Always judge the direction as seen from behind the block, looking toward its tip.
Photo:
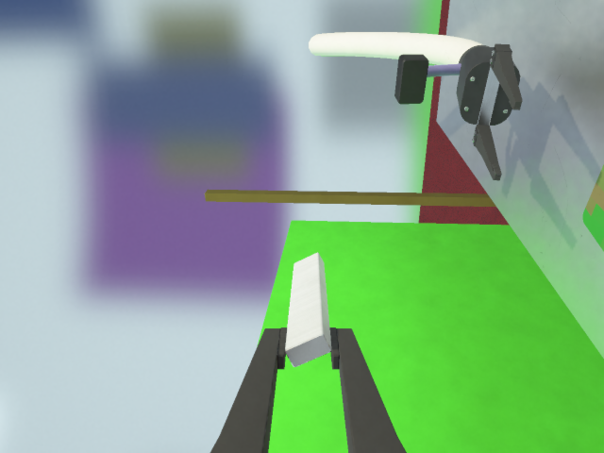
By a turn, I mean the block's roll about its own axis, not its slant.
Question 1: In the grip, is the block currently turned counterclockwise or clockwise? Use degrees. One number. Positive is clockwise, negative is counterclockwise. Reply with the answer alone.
-26
